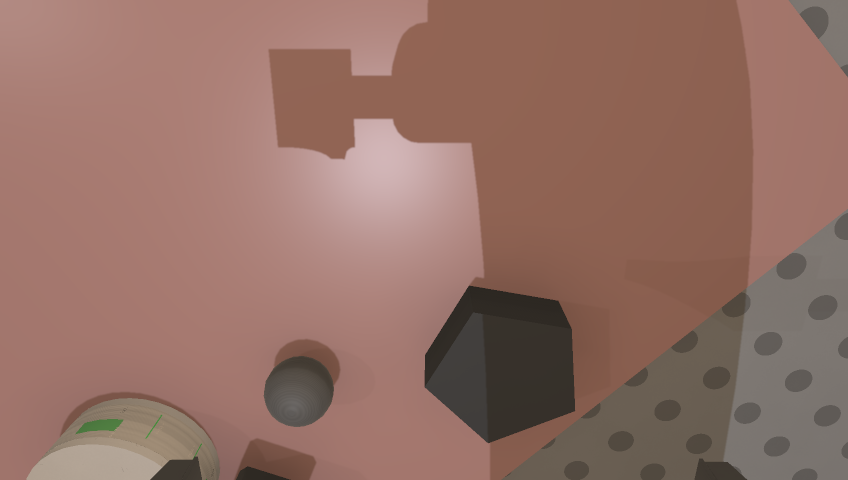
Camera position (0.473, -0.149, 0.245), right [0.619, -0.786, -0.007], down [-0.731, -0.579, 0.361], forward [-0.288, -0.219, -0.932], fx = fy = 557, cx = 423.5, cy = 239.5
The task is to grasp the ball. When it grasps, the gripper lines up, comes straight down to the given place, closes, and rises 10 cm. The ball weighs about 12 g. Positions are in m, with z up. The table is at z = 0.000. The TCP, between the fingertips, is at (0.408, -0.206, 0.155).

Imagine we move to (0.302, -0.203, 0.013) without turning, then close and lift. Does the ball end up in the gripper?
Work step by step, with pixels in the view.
Open fingertips: (197, 385) and (401, 386)
Their height above the table: 0.013 m
Way in: clear.
The fingers overlap it by 0.021 m from their tips.
Width at the pads: 0.033 m
Once gripped, the pads press on it head-on.
Weight: about 12 g
Center of mass: (299, 390), 0.000 m horizontally from the middle of where it's gripped
The pads can hold that.
Answer: Yes.

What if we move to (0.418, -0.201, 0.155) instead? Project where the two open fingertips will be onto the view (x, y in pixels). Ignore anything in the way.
(204, 430) and (715, 432)

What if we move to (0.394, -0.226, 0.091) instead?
(305, 381) and (616, 382)
